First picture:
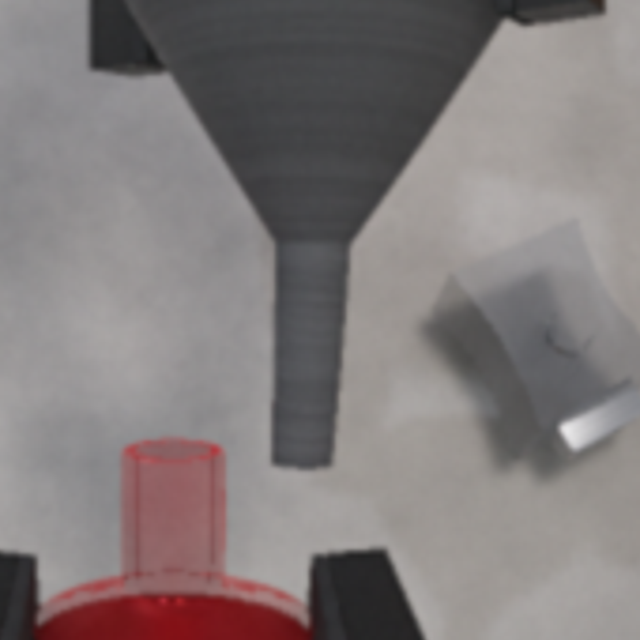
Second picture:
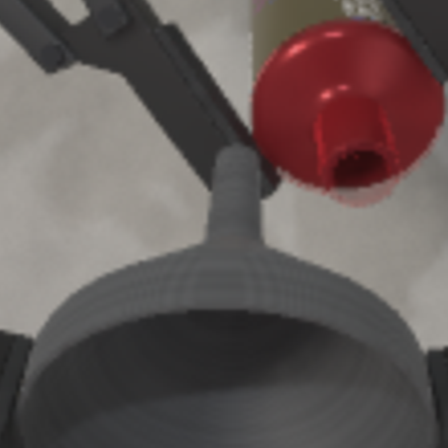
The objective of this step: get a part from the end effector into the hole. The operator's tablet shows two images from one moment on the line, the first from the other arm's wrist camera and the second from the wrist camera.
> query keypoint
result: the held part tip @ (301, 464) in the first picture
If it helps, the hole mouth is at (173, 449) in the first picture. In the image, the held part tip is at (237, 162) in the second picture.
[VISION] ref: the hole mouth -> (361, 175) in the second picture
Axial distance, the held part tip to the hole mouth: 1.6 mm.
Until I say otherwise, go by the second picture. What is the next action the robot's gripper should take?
Tilt the part's tail end 5° towards the camera, pivoting on its tip. Move the part 21.6 mm right and 5.7 mm away from the camera. Then slide it straight in.
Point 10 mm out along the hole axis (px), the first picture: (173, 381)
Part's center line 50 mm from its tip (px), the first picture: (318, 75)
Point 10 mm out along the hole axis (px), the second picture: (366, 201)
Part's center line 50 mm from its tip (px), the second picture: (229, 352)
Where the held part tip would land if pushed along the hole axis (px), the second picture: (237, 158)
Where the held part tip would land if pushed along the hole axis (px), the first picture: (301, 476)

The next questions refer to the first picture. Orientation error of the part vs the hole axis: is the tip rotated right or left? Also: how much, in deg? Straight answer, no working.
Left, 3°

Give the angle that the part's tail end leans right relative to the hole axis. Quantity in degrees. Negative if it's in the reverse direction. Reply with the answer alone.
3
